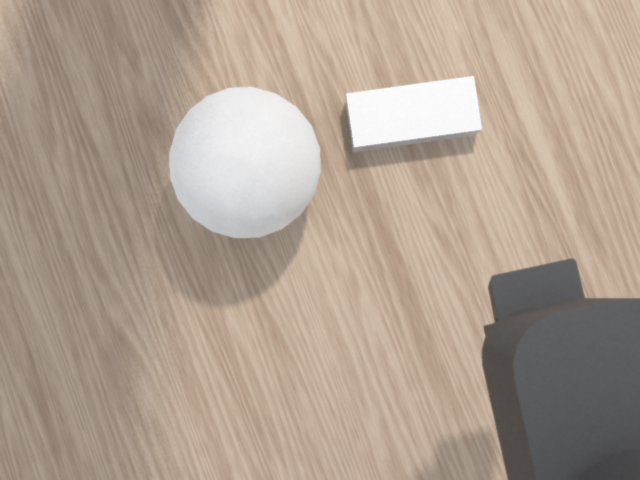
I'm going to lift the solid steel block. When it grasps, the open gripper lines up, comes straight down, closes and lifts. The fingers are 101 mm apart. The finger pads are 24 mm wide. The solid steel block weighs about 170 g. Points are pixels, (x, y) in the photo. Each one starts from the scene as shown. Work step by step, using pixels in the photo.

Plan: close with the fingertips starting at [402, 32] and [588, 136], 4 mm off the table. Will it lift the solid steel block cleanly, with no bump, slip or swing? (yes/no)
Way in: clear.
The fingers overlap it by 11 mm from their tips.
They only catch its edge, so the first finger pushes it aside.
Answer: no

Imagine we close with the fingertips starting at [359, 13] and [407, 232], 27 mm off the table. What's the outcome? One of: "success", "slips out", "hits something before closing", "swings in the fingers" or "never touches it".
Way in: clear.
Between the pads: nothing. They close 12 mm short of it.
Answer: never touches it

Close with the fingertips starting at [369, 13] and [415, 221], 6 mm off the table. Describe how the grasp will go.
Way in: clear.
The fingers overlap it by 8 mm from their tips.
Width at the pads: 25 mm
Once gripped, the pads press on it head-on.
Weight: about 170 g
Center of mass: [412, 114], 9 mm horizontally from the middle of where it's gripped
The pads can hold that.
Answer: It's held firmly, and lifts cleanly.
